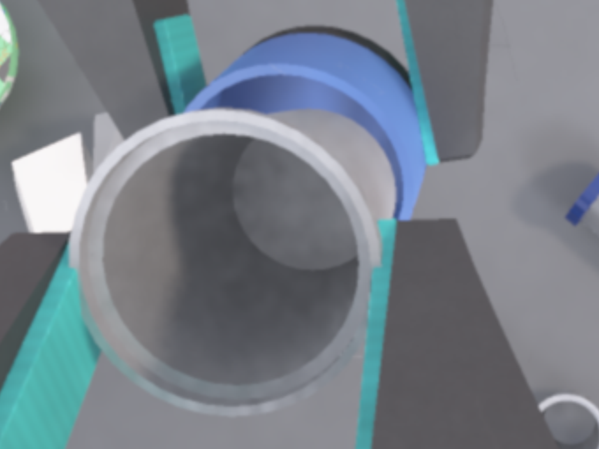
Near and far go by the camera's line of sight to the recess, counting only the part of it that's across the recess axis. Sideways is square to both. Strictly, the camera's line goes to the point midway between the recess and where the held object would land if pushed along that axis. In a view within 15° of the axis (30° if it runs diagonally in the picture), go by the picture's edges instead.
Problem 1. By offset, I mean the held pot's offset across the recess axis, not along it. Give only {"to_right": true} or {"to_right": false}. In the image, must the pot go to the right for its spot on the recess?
{"to_right": false}
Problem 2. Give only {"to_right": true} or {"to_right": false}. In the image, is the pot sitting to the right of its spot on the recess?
{"to_right": true}
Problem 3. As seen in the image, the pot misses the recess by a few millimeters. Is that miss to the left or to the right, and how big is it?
To the right, 3.2 mm
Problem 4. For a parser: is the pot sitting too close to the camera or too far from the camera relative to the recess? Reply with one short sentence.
It is too close to the camera.
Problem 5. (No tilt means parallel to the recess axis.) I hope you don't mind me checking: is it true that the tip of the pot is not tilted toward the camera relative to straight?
Yes
